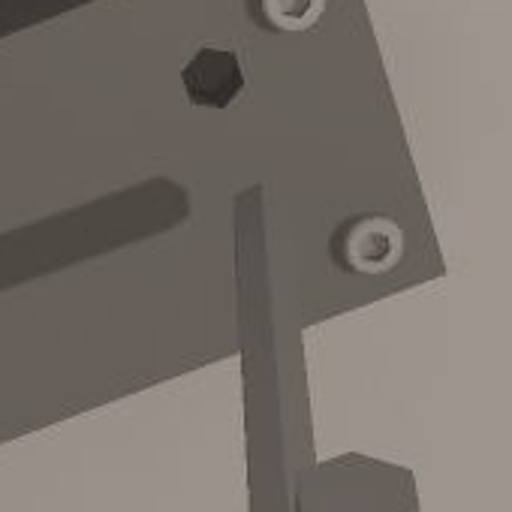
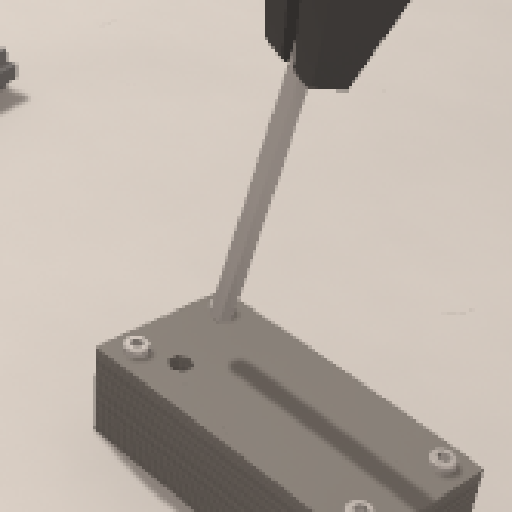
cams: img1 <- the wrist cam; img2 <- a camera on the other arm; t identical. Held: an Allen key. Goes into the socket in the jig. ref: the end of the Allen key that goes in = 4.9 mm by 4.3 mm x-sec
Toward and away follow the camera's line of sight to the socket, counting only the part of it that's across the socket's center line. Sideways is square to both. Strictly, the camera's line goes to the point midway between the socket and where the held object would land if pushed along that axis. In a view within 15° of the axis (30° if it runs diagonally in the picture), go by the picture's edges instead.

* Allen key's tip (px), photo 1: [259, 208]
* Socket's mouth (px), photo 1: [212, 78]
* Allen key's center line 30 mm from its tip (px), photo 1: [276, 409]
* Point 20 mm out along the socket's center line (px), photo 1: [247, 147]
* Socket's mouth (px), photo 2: [180, 363]
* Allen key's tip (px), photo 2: [220, 315]
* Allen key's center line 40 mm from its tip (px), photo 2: [278, 137]
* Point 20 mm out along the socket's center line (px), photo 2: [187, 274]
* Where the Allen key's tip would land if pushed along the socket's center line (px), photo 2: [217, 346]
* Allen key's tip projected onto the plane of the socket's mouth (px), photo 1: [247, 181]

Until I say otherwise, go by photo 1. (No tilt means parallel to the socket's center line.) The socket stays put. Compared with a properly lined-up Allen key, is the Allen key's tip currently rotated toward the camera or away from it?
The tip is rotated 5° toward the camera.

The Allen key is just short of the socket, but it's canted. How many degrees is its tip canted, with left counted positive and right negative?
-9°

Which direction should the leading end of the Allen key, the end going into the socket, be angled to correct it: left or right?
left

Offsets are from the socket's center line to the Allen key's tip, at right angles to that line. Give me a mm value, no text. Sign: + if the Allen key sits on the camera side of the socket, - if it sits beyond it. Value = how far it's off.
-9.3

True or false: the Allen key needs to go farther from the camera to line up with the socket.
False

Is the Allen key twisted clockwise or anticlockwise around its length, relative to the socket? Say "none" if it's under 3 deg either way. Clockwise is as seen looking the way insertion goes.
Clockwise

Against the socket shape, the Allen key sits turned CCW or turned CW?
CW
